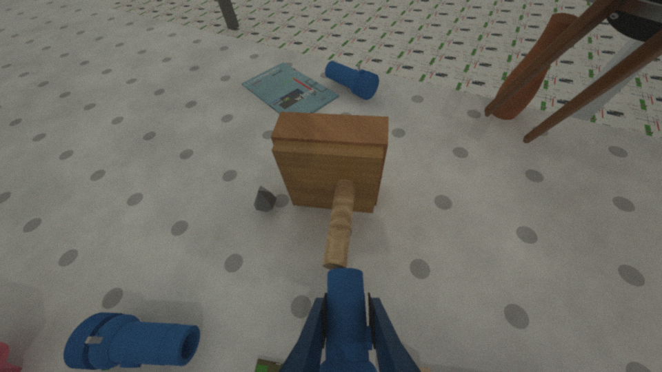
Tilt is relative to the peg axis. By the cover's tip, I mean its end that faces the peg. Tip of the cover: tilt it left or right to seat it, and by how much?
Right by 8°
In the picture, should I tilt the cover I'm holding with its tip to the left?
No
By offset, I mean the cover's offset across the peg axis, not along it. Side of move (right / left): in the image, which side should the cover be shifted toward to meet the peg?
Left
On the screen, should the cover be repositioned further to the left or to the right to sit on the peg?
It should be repositioned further to the left.
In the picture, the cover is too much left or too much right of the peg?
Too much right
